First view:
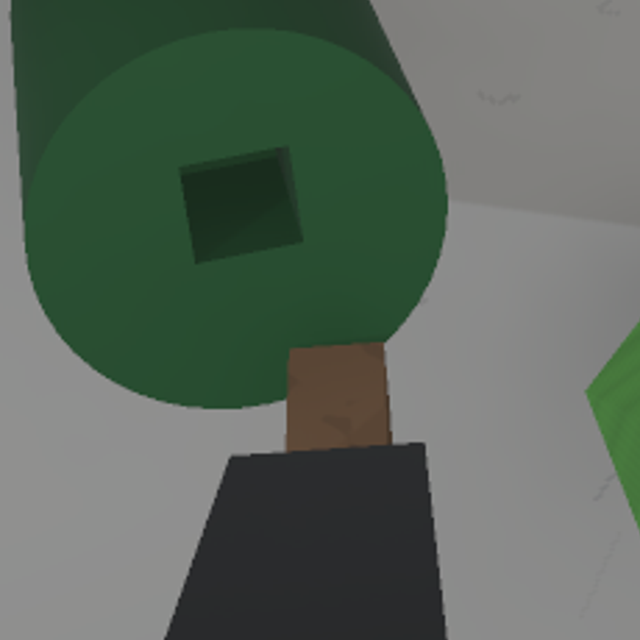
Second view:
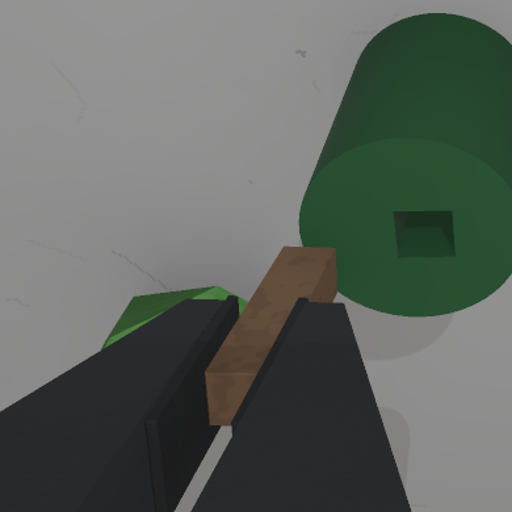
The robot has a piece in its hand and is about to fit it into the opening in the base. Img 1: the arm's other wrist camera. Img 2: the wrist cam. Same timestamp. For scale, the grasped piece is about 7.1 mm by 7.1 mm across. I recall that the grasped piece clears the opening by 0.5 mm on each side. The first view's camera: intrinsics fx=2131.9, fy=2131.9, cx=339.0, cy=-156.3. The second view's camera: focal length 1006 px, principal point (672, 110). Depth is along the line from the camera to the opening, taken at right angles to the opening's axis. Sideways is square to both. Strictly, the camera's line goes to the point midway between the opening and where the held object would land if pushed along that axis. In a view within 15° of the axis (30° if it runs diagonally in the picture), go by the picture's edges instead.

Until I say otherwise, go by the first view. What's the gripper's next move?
Tilt the piece's back end 10 degrees to the right, pivoting on its tip. Twist it 2 degrees anticlockwise, as seen from its back end. Move the piece 3.4 mm to the left and 16.5 mm nearer to the camera. Then guide it straight in.
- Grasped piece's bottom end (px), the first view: (340, 383)
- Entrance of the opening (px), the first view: (241, 205)
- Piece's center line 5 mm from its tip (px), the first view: (340, 425)
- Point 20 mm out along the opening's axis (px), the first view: (281, 353)
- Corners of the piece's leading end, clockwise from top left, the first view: (289, 347), (383, 340), (391, 419), (297, 426)
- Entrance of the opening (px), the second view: (424, 234)
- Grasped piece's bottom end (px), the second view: (311, 269)
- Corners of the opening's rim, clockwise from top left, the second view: (393, 211), (452, 210), (455, 256), (398, 257)
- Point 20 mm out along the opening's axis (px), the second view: (405, 330)
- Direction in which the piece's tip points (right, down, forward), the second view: [-0.07, -0.34, 0.94]
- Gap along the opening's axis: 0.8 mm
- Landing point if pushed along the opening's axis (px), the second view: (312, 265)
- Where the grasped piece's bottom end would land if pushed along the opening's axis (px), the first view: (338, 377)
